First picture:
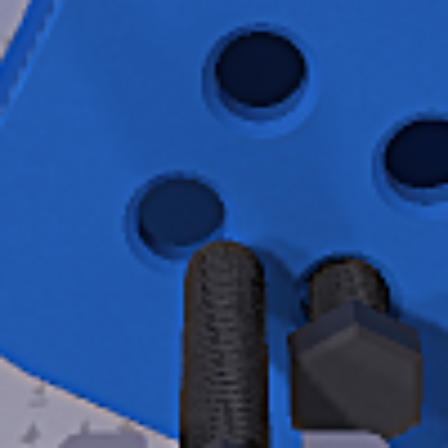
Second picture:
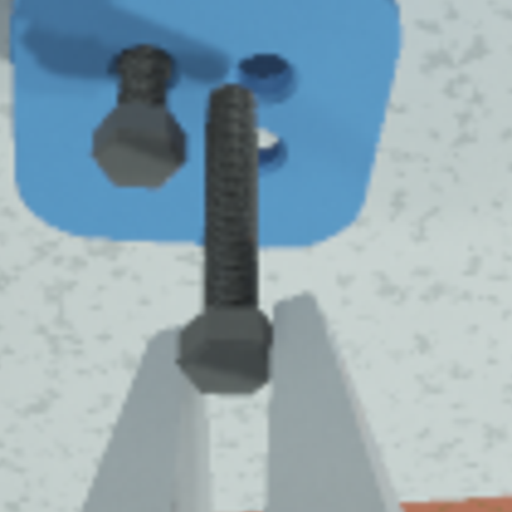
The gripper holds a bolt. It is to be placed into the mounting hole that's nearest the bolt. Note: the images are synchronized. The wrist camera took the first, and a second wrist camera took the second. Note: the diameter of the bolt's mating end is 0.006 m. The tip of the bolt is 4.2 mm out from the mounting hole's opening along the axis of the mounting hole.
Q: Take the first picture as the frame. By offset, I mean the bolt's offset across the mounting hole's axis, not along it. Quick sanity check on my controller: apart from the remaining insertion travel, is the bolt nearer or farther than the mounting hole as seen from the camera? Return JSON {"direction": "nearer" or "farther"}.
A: {"direction": "farther"}
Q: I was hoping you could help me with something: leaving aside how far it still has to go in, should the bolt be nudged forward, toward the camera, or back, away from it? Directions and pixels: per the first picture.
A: forward
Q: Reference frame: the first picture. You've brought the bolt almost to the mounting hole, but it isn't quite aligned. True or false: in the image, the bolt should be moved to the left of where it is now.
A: True
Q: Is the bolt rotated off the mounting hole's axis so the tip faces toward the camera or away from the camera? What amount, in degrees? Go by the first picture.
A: 0.1 deg away
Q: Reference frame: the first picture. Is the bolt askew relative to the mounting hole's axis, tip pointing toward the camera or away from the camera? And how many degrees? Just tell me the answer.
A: 0.1 deg away
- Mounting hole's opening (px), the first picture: [181, 225]
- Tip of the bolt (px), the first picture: [224, 274]
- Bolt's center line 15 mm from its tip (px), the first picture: [224, 369]
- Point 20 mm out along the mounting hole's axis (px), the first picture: [176, 348]
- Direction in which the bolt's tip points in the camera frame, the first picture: [0.00, -0.52, 0.86]
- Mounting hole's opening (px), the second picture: [263, 79]
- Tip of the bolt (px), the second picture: [231, 100]
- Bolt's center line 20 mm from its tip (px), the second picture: [231, 232]
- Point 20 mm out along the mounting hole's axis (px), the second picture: [265, 207]
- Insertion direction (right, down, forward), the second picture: [0.00, -0.81, 0.58]
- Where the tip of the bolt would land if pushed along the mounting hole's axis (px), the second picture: [231, 75]
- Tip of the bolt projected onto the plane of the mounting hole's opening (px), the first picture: [224, 251]
